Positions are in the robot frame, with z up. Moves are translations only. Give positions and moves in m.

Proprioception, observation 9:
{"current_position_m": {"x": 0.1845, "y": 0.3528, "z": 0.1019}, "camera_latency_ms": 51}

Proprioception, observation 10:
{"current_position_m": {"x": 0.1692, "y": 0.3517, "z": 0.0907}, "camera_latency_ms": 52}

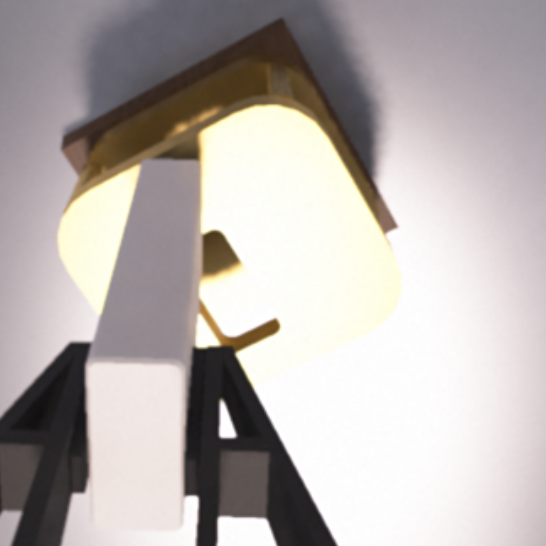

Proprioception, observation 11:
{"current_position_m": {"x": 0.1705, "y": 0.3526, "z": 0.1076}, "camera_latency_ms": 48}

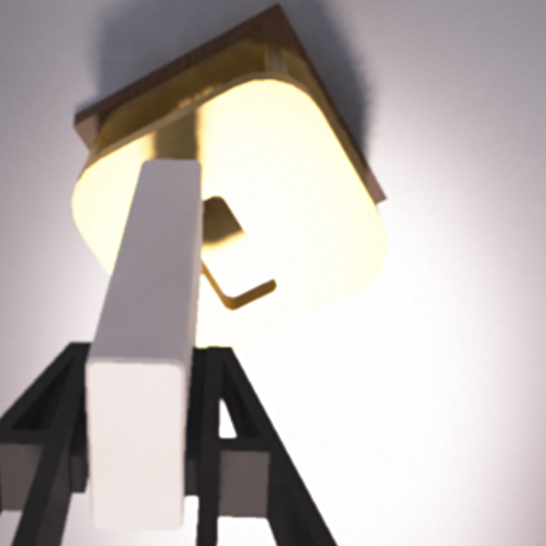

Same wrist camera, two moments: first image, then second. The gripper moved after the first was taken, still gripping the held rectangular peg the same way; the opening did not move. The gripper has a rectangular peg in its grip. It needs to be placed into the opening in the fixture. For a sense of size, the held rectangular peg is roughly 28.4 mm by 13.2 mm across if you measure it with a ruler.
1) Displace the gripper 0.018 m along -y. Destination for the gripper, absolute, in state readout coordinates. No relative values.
{"x": 0.1705, "y": 0.3346, "z": 0.1076}
